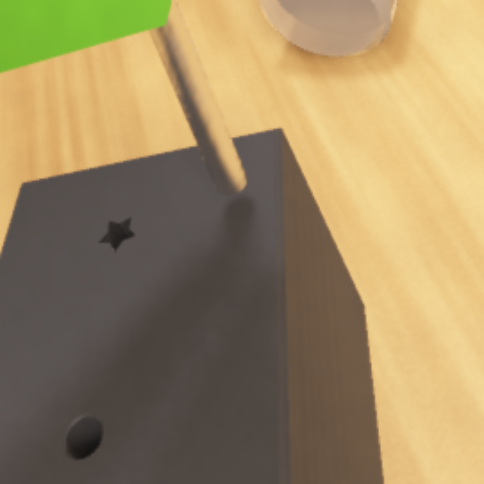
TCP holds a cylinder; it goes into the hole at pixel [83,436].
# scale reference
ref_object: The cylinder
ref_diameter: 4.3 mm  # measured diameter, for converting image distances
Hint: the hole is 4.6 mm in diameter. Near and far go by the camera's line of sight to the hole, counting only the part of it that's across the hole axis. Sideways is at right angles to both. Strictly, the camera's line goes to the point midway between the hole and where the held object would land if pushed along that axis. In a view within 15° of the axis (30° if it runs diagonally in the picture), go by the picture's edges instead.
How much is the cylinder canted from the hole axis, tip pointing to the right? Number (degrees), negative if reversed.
-3
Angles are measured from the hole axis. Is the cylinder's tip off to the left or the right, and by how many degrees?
The left, 3°
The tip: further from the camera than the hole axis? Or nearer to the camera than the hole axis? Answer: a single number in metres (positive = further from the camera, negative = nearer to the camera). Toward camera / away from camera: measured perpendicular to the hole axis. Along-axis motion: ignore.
+0.0141
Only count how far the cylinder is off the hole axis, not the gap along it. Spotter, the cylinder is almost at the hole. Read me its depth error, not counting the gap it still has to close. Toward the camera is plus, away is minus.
-14.1 mm
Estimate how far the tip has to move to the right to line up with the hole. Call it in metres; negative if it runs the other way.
-0.0308
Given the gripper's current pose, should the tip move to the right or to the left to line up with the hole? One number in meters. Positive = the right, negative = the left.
-0.0308
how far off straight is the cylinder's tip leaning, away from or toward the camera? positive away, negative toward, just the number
+5°
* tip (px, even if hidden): (231, 184)
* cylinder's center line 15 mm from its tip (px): (199, 105)
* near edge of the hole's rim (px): (90, 453)
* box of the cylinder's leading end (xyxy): [219, 173, 243, 194]
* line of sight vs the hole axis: 40°
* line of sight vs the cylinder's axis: 42°
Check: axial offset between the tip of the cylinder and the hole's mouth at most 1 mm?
no
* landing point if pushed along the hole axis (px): (241, 203)
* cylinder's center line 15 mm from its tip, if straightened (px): (189, 102)
